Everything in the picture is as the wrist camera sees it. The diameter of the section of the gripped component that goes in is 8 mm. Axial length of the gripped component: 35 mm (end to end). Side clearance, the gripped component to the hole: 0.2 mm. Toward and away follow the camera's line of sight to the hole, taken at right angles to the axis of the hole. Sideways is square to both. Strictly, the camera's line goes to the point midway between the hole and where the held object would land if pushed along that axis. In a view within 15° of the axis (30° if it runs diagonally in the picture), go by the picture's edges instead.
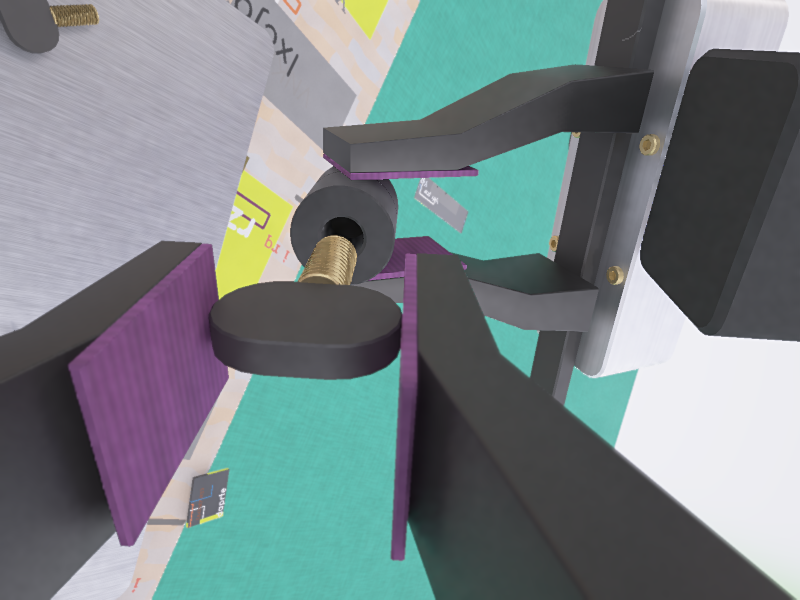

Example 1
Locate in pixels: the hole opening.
(342, 238)
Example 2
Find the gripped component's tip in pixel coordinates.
(335, 255)
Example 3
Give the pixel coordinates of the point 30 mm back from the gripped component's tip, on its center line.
(302, 340)
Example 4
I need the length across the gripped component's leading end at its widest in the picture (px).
43 px
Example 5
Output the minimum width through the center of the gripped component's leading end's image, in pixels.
39 px
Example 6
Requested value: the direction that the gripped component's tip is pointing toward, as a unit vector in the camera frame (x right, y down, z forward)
[0.03, -0.44, 0.90]
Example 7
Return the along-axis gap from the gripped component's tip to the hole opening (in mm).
9.2 mm
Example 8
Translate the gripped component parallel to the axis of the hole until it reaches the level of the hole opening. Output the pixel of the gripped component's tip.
(342, 238)
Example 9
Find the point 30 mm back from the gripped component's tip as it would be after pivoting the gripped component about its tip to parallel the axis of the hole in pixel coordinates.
(302, 340)
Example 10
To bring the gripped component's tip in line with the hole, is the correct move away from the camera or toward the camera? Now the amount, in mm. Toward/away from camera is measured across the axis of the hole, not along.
0.0 mm
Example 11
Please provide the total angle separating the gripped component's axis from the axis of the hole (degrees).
0°
